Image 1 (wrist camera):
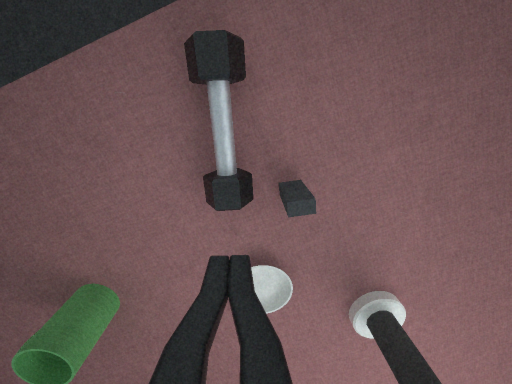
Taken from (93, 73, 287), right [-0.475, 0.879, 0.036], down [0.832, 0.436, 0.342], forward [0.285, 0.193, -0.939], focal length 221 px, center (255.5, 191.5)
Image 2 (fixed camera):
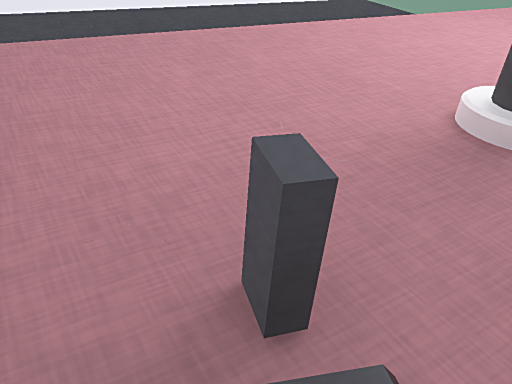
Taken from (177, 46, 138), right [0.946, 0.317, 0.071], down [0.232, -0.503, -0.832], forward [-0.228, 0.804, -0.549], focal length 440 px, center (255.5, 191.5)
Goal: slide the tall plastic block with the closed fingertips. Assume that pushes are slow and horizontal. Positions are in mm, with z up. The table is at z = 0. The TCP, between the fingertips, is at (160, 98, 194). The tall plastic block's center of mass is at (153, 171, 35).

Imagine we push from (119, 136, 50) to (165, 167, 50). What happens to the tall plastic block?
It starts to tip over.
